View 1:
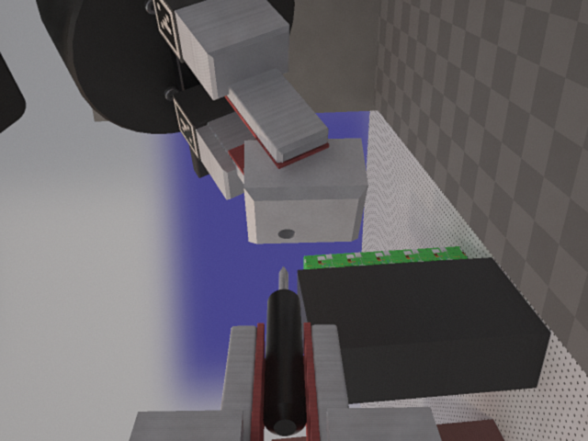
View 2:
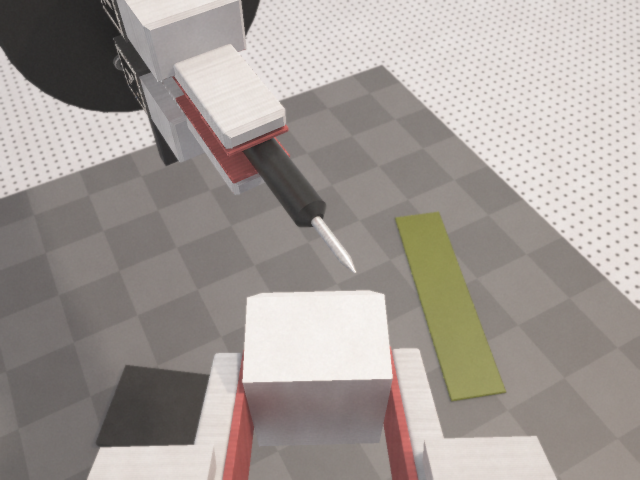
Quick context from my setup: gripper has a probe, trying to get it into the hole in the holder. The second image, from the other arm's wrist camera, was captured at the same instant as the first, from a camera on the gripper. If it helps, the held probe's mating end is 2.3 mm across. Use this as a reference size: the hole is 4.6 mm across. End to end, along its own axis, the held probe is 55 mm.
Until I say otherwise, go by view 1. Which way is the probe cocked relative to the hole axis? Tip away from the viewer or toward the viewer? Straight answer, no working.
away

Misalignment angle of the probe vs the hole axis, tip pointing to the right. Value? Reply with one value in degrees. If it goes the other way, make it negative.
1

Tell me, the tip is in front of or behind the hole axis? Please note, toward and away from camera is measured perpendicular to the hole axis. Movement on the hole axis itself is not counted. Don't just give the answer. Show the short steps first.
View 1: tip at (283, 266), hole at (286, 234)
View 2: tip at (355, 273), hole at (343, 313)
Let g be the gap along the axis, d the offset away from view 1's camera, and s the offset to the right in view 1
s ≈ -1.2 mm
In view 1 it looks 8.3 mm out along the axis: 0.83 g + 0.56 d = 8.3
In view 2 it looks 2.7 mm across the axis (right is positive): 1.0 d - 0.07 s = 2.7
Solving: g = 8.2 mm, d = 2.6 mm
=> behind

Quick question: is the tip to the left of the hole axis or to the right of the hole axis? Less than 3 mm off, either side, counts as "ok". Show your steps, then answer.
Tip at (283, 266), hole at (286, 234)
Gap along the axis ≈ 8.2 mm
Pushed straight in, it lands at (282, 239)
Its miss has a component of 4.5 px to the left
Scale that way ≈ 3.83 px/mm
Offset = 4.5 / 3.83 = 1.2 mm
=> ok

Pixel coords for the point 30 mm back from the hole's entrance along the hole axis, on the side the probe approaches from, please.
(291, 343)

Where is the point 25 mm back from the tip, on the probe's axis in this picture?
(284, 324)

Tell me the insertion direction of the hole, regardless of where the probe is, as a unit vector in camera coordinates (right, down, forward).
[-0.04, -0.82, 0.58]

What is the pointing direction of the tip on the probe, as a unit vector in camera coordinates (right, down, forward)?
[-0.02, -0.42, 0.91]

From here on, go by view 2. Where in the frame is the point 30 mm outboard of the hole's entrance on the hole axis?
(337, 191)

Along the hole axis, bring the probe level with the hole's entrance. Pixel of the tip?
(358, 310)

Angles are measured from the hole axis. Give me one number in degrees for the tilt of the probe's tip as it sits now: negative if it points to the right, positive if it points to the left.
-30°

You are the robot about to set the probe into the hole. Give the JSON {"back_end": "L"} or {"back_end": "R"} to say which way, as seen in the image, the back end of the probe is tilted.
{"back_end": "L"}
